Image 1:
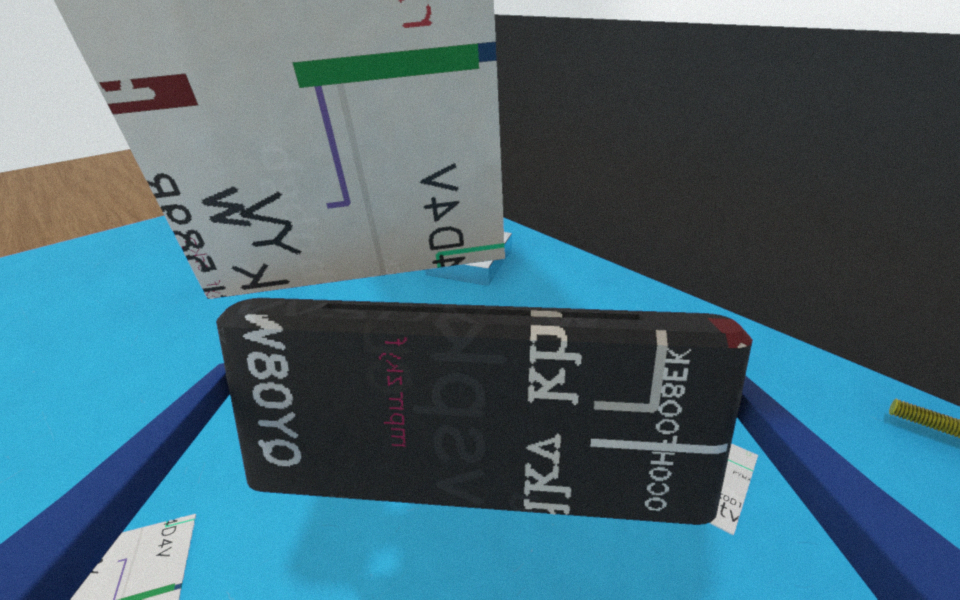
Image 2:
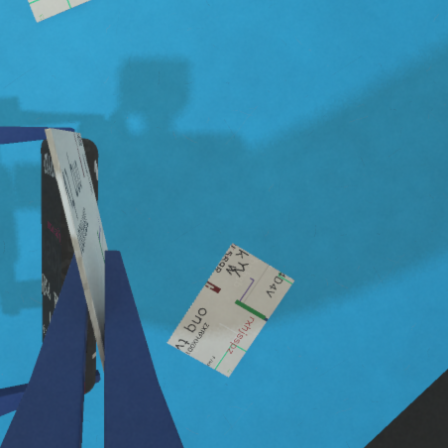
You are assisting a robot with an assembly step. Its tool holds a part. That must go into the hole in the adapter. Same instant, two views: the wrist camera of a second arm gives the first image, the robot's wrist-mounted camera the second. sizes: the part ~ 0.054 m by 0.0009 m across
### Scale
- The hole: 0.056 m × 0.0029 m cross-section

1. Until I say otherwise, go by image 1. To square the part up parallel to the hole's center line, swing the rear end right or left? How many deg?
Right, 6 deg
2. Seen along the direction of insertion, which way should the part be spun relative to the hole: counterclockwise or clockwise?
It should be spun clockwise.
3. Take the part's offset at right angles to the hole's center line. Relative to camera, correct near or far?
Near
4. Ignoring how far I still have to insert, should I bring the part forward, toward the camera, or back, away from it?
I should bring it forward.
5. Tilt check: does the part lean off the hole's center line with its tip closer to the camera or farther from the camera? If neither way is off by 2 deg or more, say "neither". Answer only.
Farther
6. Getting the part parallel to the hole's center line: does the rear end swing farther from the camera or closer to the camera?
Farther
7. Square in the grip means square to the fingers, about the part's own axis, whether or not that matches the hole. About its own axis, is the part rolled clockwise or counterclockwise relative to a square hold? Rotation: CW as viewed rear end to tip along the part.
Counterclockwise
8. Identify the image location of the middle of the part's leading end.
(359, 277)
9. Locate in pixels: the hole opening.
(477, 311)
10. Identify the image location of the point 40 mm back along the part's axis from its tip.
(293, 28)
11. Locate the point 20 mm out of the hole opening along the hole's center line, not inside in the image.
(478, 195)
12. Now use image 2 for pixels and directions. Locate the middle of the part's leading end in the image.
(98, 214)
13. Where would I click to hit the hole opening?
(84, 276)
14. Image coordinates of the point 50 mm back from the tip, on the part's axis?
(95, 251)
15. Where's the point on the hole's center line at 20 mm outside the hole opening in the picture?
(102, 297)
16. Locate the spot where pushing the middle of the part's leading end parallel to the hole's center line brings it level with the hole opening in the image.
(94, 212)
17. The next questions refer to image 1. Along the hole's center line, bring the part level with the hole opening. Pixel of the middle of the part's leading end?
(361, 301)
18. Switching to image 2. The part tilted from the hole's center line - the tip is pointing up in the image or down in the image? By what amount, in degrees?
Down, 2 deg
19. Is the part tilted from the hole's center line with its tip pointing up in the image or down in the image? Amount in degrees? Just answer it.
Down, 2 deg
